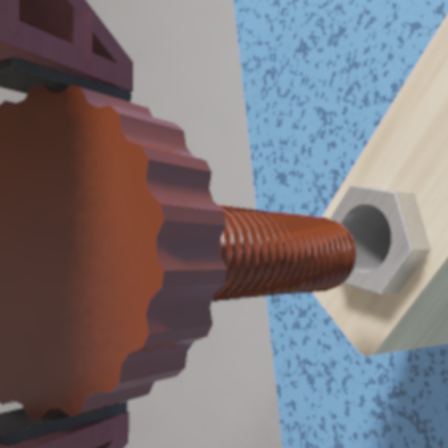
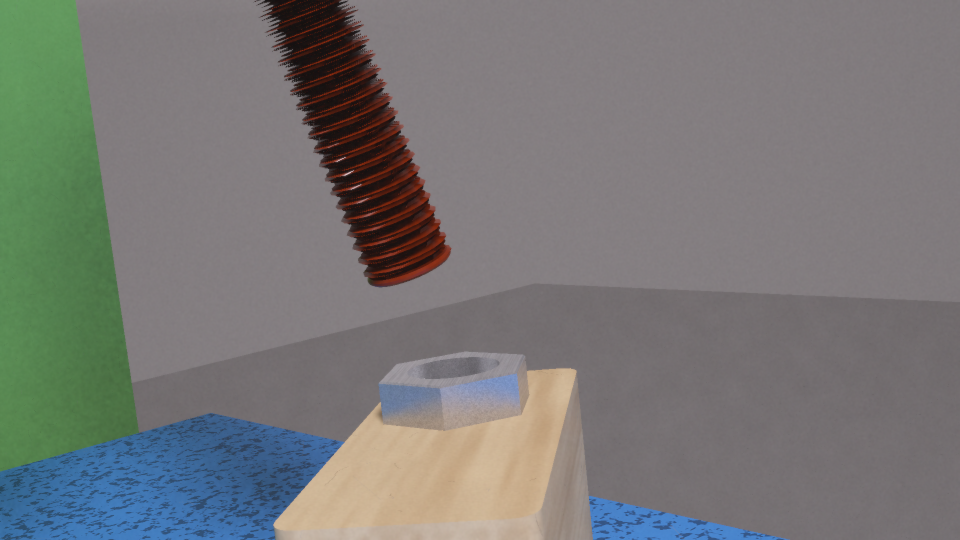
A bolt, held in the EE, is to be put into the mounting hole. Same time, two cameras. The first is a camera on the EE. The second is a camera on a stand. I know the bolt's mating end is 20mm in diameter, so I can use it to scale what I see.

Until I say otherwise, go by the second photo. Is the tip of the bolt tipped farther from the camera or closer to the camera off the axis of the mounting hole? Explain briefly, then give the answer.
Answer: If it were straight, the bolt would be seen about 83° from end-on
It's seen about 75° from end-on
Its rear end leans 83 - 75 = 8° closer to the camera, so its tip points farther from the camera
Answer: farther
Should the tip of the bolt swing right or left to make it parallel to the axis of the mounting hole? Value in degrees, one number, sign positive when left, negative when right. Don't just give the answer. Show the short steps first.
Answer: Tip at (410, 268)
50 mm back along its center line: (323, 49)
If it were straight, that would be at (383, 35)
The difference has a component of 60.4 px left
At about 4.82 px/mm, that's 60.4 / 4.82 = 12.5 mm
Its rear end leans asin(12.5 / 50) = 14° that way, so its tip points right
Answer: 14
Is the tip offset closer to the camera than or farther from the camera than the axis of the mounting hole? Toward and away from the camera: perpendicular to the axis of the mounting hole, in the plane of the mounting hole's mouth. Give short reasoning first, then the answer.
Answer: The second photo: tip at (410, 268), mounting hole at (453, 367)
The first photo: tip at (323, 254), mounting hole at (363, 238)
Let g be the gap along the axis, d the offset away from the second photo's camera, and s the offset to the right in the second photo
s ≈ -6.9 mm
In the second photo it looks 22.4 mm out along the axis: 0.98 g + 0.21 d = 22.4
In the first photo it looks 4.6 mm across the axis (down is positive): 0.89 d - 0.46 s = 4.6
Solving: g = 22.5 mm, d = 1.6 mm
Answer: farther
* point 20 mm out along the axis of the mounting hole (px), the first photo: (316, 236)
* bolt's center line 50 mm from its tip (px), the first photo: (212, 252)
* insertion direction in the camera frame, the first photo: [0.75, 0.02, 0.66]
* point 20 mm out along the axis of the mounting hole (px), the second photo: (443, 277)
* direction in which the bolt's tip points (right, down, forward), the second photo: [0.34, 0.90, 0.28]
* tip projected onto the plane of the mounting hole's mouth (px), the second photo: (421, 369)
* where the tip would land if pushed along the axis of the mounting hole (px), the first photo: (377, 254)
